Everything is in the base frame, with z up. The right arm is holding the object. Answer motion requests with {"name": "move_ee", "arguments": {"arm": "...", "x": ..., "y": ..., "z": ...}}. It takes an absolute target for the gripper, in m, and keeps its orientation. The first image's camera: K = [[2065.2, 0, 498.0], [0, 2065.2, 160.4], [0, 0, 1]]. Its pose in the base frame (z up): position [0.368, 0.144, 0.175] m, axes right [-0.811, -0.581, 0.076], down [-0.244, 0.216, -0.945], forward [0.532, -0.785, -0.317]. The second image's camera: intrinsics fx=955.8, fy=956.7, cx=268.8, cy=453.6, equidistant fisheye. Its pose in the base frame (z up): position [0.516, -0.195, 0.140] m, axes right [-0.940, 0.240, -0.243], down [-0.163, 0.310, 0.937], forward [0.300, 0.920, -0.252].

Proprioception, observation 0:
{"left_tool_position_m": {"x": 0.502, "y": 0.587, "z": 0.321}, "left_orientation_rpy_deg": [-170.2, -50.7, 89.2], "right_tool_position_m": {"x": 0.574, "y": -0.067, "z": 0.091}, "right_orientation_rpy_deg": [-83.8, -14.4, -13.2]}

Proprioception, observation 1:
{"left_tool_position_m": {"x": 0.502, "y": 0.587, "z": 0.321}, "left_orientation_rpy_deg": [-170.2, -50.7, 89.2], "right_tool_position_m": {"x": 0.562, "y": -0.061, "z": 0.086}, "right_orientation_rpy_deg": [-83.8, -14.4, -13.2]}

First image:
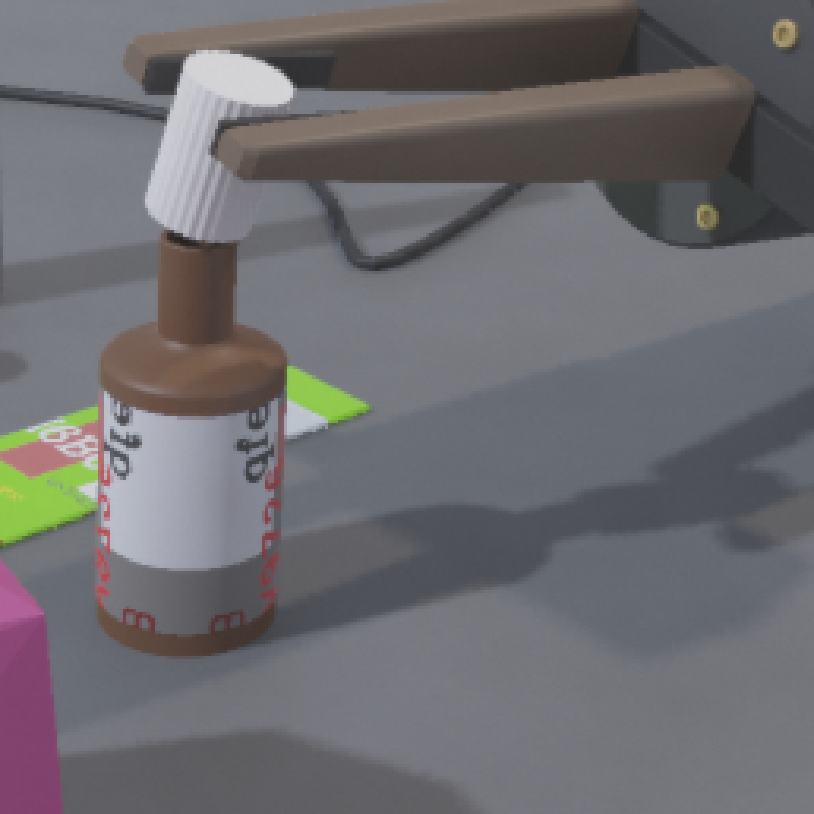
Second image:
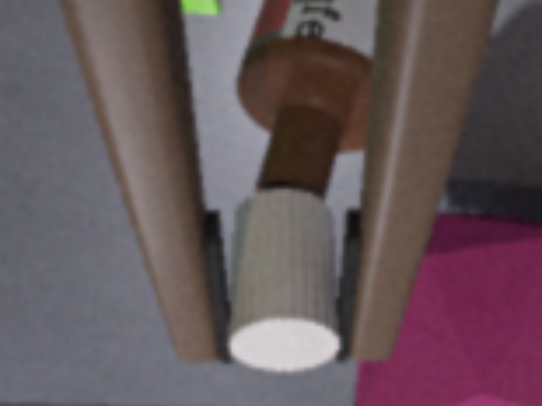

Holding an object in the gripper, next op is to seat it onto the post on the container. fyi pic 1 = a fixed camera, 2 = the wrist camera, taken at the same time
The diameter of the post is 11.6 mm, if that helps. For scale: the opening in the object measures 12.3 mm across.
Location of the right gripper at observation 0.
{"x": 0.574, "y": -0.067, "z": 0.091}
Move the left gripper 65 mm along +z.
{"name": "move_ee", "arguments": {"arm": "left", "x": 0.502, "y": 0.587, "z": 0.386}}
